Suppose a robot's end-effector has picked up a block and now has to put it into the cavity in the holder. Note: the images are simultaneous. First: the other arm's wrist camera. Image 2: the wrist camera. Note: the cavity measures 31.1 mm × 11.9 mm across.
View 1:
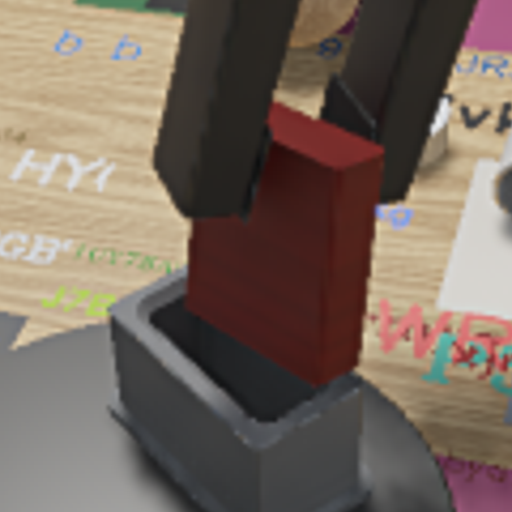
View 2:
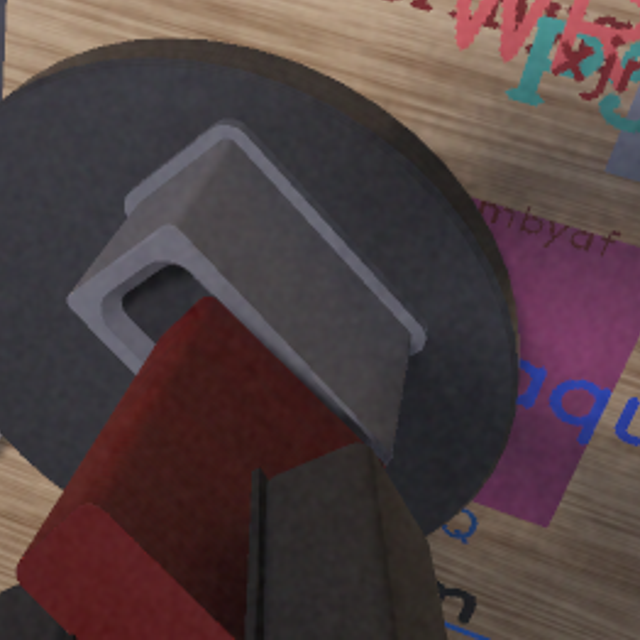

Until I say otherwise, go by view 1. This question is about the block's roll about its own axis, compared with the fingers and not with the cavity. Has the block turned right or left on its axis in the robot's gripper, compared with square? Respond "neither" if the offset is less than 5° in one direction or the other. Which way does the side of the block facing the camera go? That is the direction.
Right
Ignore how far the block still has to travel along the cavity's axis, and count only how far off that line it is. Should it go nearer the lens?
No
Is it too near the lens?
Yes
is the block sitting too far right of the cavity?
yes
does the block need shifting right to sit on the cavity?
no
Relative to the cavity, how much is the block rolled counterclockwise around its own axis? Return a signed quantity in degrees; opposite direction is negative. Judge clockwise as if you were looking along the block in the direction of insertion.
6
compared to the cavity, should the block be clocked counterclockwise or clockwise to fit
clockwise
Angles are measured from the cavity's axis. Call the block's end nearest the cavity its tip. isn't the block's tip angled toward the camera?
yes
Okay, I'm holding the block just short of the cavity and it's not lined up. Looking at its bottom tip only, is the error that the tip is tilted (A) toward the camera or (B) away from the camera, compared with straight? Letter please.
A
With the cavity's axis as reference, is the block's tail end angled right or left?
Right
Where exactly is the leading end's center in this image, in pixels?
(270, 334)
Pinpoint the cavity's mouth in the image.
(230, 343)
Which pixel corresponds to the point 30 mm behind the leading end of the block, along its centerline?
(284, 157)
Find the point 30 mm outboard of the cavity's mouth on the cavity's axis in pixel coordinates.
(220, 193)
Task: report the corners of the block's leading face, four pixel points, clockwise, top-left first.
(181, 305), (228, 285), (364, 364), (316, 388)
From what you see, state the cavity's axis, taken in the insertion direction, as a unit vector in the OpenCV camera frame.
[0.08, 0.75, 0.65]
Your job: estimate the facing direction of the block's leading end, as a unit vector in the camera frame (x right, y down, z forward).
[-0.03, 0.88, 0.48]
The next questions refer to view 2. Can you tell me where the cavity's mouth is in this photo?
(225, 380)
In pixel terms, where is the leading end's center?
(269, 406)
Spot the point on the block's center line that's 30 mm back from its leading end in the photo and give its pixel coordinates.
(202, 616)
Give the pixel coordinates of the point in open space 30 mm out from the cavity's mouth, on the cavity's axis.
(120, 623)
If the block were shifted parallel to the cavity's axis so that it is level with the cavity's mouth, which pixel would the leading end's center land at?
(275, 390)
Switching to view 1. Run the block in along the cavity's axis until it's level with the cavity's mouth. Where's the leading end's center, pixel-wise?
(270, 345)
